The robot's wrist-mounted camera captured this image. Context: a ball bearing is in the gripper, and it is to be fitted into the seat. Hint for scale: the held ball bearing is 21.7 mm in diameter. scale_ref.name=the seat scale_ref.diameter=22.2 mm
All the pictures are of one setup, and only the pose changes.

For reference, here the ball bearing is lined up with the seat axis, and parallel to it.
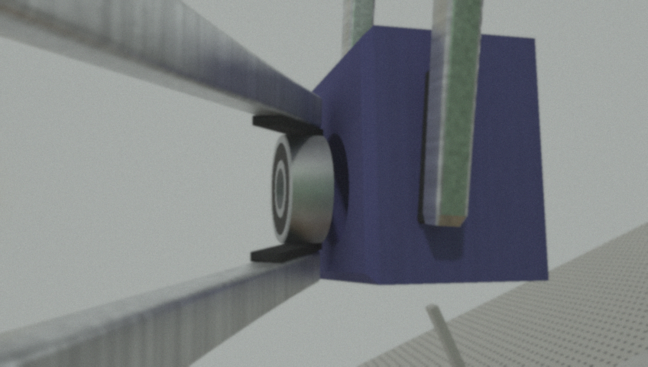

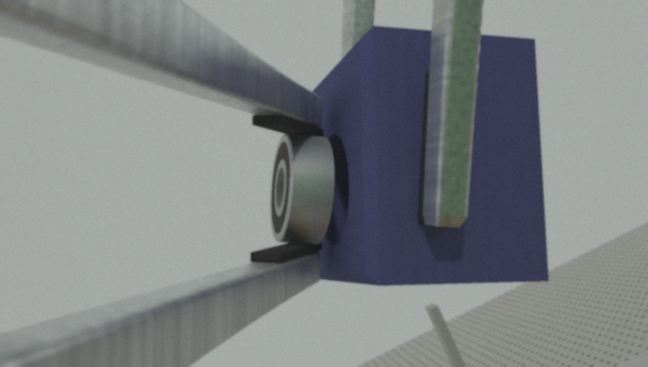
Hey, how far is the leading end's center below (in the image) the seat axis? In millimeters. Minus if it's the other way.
0.1

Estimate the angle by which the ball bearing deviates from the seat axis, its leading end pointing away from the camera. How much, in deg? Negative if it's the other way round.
0.0

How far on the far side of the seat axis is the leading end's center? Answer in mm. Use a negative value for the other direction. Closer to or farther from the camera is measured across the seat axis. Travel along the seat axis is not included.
-0.1

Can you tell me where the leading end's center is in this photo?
[319, 190]

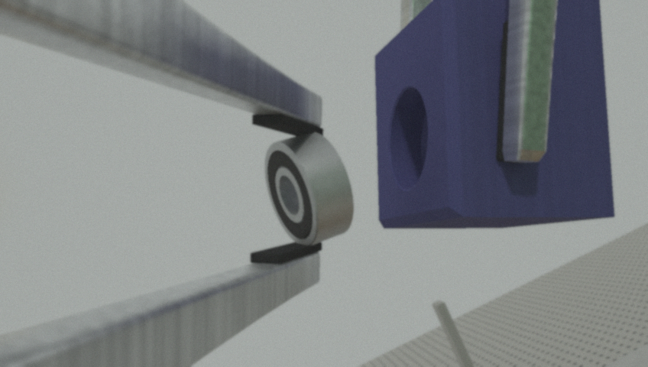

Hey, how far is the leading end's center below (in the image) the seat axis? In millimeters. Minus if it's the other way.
9.9

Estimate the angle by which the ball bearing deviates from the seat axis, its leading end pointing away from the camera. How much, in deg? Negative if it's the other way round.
13.6

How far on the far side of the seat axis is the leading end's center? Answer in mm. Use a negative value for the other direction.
-5.3

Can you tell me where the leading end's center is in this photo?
[324, 183]

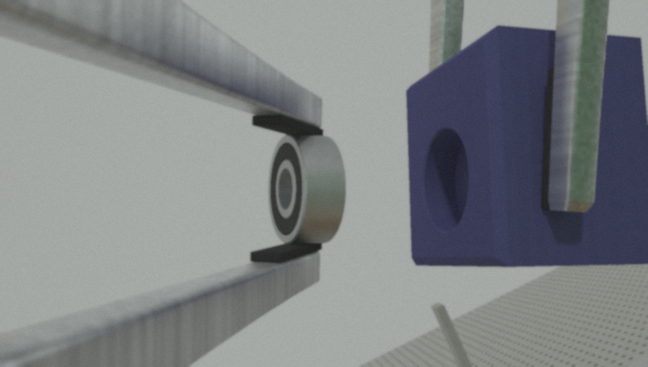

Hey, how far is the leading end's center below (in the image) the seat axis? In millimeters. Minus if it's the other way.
2.3

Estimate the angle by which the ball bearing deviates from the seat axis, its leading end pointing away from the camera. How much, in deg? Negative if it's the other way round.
8.8

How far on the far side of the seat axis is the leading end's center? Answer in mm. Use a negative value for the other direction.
-1.6

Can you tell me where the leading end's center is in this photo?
[323, 189]
